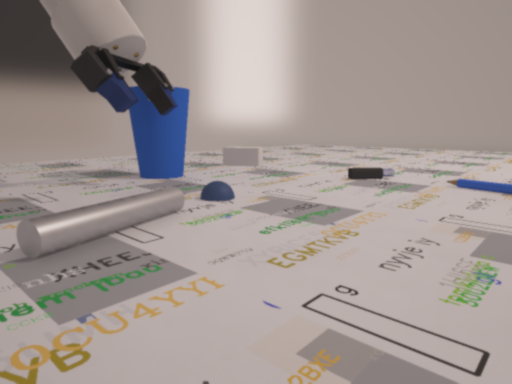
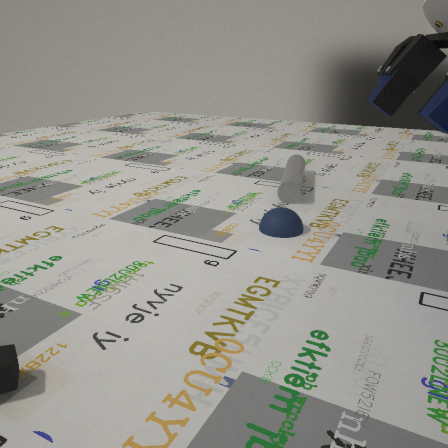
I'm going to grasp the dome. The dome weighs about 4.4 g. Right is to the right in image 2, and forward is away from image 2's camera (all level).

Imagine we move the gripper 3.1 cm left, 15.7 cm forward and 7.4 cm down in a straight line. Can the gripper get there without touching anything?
No.
